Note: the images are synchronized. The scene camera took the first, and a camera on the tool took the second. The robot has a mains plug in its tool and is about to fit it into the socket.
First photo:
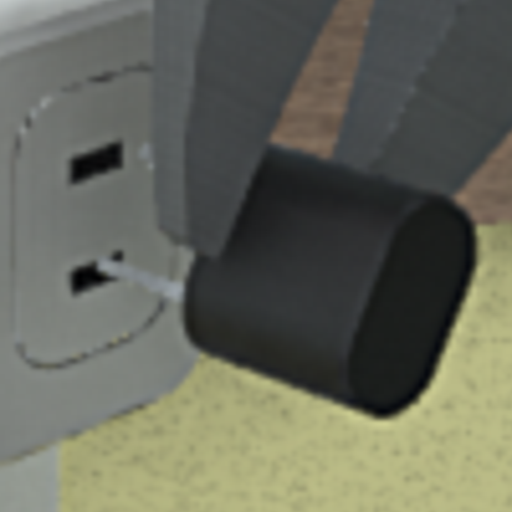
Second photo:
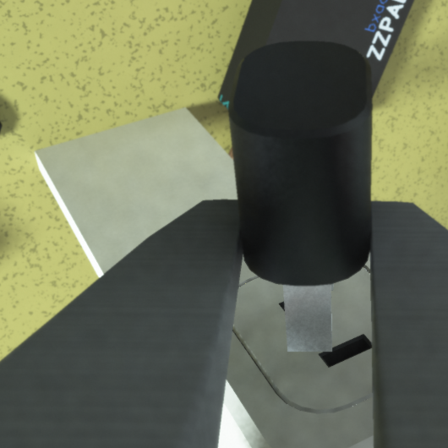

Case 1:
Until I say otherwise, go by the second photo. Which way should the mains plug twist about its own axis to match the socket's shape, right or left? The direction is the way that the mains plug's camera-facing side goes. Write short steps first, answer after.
Across its tip, its midline runs from (290, 317) to (332, 318)
Matched to the socket, that would run from (293, 325) to (330, 310)
So it's rolled about 31° left
Final answer: right
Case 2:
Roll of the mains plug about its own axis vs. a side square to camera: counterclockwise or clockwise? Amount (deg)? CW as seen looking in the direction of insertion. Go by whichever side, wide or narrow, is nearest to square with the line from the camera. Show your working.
Across its tip, its midline runs from (290, 317) to (332, 318)
Square to the camera, that would run from (290, 319) to (332, 317)
So it's rolled about 4° clockwise
Final answer: 4° clockwise
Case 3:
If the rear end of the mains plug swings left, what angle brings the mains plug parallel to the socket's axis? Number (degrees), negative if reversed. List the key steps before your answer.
Tip at (311, 318)
30 mm back along its center line: (304, 148)
If it were straight, that would be at (302, 147)
The difference has a component of 1.9 px right
At about 7.9 px/mm, that's 1.9 / 7.9 = 0.2 mm
Its rear end leans asin(0.2 / 30) = 0° that way
Final answer: 0
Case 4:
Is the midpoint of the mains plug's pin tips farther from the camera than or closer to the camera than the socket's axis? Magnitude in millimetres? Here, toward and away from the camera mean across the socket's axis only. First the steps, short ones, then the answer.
The second photo: tip at (311, 318), socket at (325, 324)
The first photo: tip at (135, 213), socket at (96, 219)
Let g be the gap along the axis, d the offset away from the second photo's camera, and s the offset to the right in the second photo
s ≈ -2.0 mm
In the second photo it looks 1.0 mm out along the axis: 0.71 g + 0.7 d + 0.01 s = 1.0
In the first photo it looks -2.0 mm across the axis (down is positive): 1.0 d + 0.02 s = -2.0
Solving: g = 3.4 mm, d = -2.0 mm
Final answer: 2.0 mm closer
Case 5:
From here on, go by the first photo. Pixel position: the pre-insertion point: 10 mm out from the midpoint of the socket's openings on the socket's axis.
(162, 242)
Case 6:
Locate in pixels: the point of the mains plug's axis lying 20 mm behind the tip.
(271, 260)
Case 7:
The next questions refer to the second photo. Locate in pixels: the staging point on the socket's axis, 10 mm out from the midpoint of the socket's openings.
(323, 275)
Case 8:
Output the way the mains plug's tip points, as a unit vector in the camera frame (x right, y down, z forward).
[0.01, 0.79, 0.61]
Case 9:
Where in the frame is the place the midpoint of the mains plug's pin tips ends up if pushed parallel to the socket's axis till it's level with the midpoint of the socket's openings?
(312, 334)
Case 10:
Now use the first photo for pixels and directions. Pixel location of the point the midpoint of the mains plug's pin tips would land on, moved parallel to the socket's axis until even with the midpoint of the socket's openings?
(113, 205)
